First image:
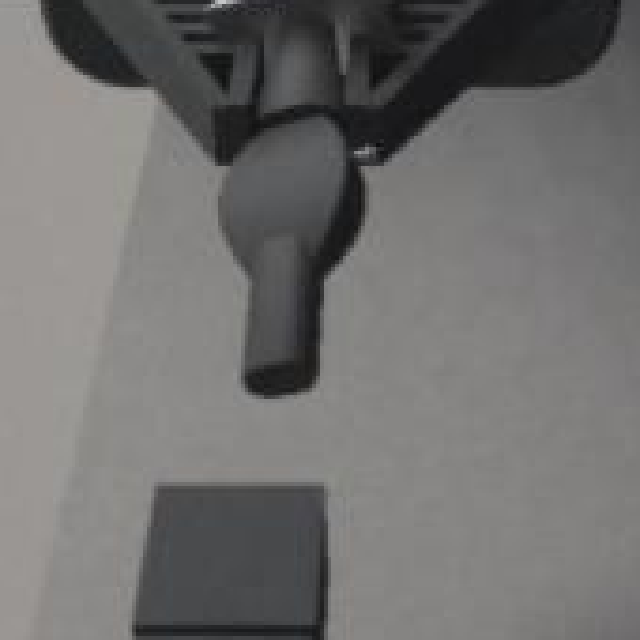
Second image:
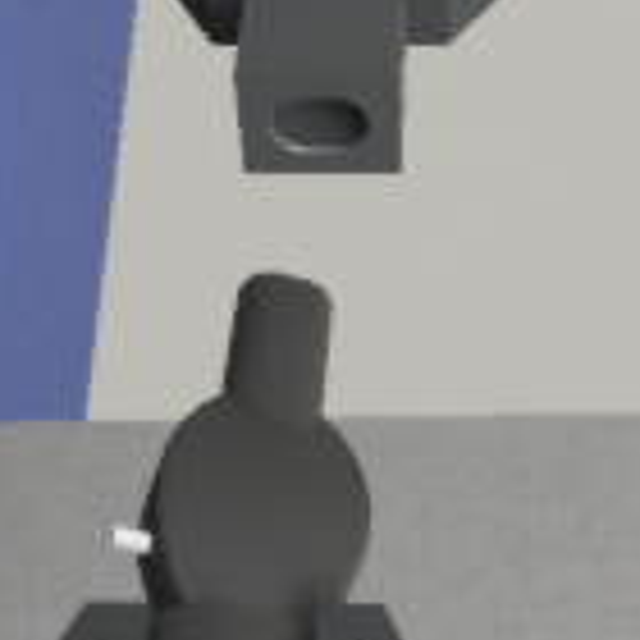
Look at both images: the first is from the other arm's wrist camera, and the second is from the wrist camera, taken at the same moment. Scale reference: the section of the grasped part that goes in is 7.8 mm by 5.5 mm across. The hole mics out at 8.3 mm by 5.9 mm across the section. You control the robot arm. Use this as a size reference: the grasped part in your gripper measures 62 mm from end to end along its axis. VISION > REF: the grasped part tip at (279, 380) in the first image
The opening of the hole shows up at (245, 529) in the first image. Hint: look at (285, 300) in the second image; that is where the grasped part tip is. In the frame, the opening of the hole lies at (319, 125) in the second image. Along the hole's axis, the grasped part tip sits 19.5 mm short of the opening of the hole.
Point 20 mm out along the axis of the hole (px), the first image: (263, 369)
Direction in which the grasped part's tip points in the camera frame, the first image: [0.00, 0.74, -0.68]
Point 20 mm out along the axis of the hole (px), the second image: (303, 296)
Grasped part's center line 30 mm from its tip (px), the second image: (246, 586)
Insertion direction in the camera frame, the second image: [0.01, -0.67, 0.74]
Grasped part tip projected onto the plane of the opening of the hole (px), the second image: (302, 134)
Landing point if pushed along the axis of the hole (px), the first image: (263, 537)

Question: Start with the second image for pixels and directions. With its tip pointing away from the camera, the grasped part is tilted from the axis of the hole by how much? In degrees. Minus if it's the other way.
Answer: +8.9

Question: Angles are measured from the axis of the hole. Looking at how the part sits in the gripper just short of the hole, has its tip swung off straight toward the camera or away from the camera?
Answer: Its tip has swung 8.9° away from the camera.

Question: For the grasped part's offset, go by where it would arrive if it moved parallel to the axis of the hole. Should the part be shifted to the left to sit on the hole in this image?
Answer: No

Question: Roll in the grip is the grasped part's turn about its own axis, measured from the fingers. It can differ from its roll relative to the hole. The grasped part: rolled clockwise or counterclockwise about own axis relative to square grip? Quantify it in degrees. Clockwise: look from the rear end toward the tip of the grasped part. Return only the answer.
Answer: Clockwise, 19.0 degrees

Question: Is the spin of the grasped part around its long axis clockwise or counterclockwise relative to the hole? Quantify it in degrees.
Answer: Clockwise, 19.0 degrees

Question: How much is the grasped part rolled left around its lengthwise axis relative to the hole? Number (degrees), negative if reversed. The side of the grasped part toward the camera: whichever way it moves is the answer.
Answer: -19.0

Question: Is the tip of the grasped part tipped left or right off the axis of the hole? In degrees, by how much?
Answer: Right, 1.2 degrees

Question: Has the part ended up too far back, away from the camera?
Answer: Yes

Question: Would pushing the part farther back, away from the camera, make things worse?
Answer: Yes

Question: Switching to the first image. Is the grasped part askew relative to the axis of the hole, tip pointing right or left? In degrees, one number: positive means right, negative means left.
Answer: +1.2
